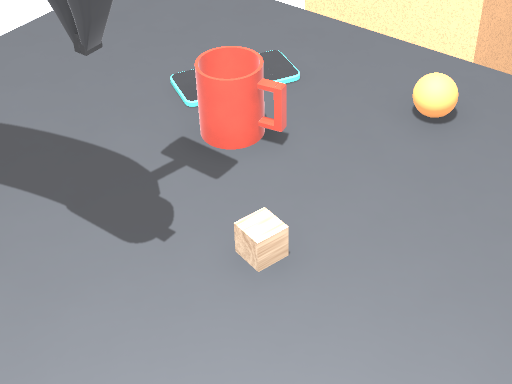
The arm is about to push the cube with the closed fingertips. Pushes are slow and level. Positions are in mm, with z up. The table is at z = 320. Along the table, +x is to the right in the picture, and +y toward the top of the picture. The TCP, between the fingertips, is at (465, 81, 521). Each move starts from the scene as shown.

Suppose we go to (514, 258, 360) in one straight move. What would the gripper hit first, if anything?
The mug

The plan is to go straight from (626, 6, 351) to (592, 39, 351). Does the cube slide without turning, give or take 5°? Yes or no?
No

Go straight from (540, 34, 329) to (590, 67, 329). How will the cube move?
It slides, and turns clockwise by about 40° (seen from above).
